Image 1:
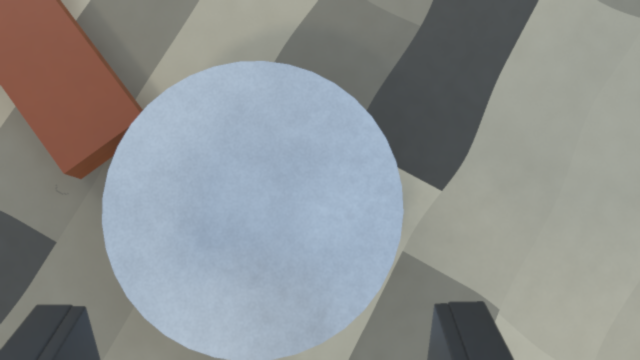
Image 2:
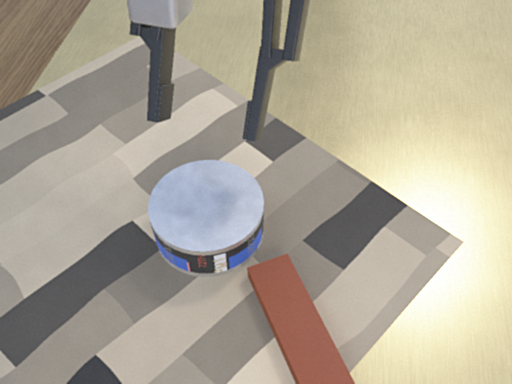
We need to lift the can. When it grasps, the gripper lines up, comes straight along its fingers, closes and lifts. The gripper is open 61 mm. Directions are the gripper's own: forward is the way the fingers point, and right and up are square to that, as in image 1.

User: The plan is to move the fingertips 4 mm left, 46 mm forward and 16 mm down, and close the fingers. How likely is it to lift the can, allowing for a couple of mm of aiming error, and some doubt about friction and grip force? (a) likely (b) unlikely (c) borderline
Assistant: b

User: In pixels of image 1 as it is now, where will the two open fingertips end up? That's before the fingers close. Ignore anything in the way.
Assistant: (159, 270) and (374, 269)
